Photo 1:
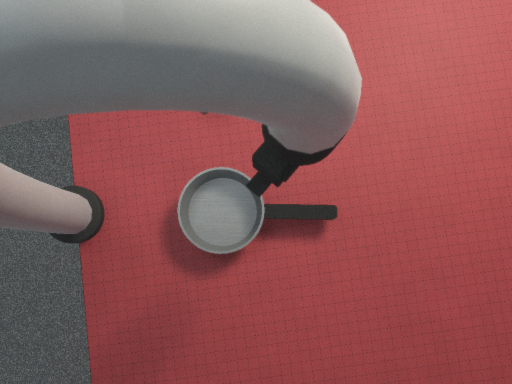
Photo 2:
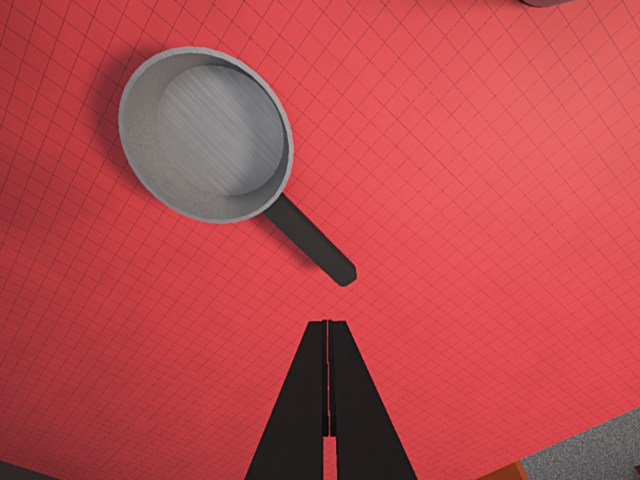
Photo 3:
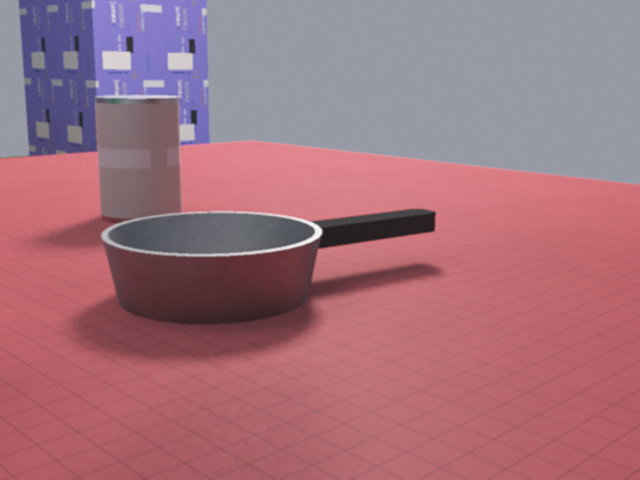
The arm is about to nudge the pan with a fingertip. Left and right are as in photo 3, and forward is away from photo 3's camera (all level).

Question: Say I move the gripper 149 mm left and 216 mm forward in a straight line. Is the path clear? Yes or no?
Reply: Yes
